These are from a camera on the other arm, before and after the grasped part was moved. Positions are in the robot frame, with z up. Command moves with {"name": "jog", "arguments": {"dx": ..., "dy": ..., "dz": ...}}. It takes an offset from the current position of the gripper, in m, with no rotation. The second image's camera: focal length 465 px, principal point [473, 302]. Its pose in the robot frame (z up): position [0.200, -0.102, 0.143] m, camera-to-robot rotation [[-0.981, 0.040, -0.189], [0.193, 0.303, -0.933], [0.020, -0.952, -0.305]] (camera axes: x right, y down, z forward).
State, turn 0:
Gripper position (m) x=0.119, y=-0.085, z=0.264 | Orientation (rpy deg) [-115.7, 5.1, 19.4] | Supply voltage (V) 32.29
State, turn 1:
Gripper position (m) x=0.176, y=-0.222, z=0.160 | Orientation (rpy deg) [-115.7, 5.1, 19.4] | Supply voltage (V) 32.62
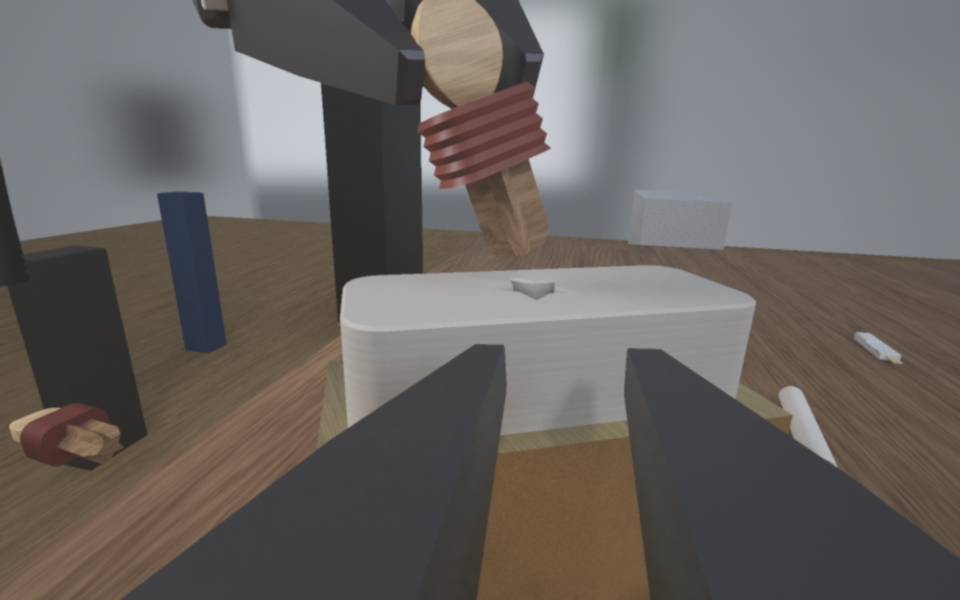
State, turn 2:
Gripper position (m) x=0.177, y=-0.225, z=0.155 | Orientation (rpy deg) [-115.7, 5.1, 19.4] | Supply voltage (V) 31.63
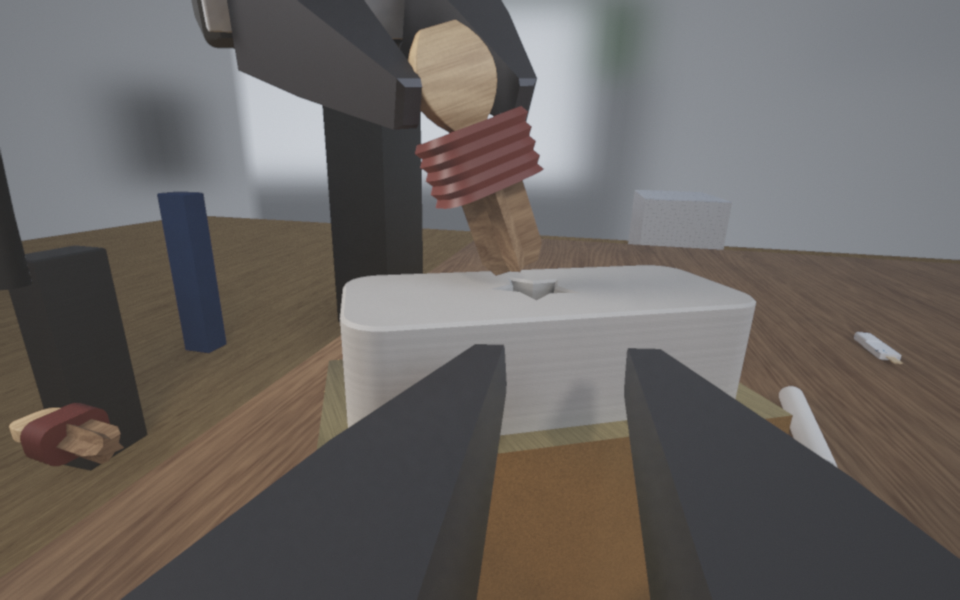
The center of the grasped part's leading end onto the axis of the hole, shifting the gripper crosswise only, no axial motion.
{"name": "jog", "arguments": {"dx": -0.005, "dy": 0.002, "dz": 0.000}}
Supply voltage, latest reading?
31.63 V
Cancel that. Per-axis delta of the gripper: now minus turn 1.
x=0.001, y=-0.003, z=-0.005
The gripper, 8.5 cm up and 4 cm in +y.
{"name": "jog", "arguments": {"dx": 0.000, "dy": 0.040, "dz": 0.085}}
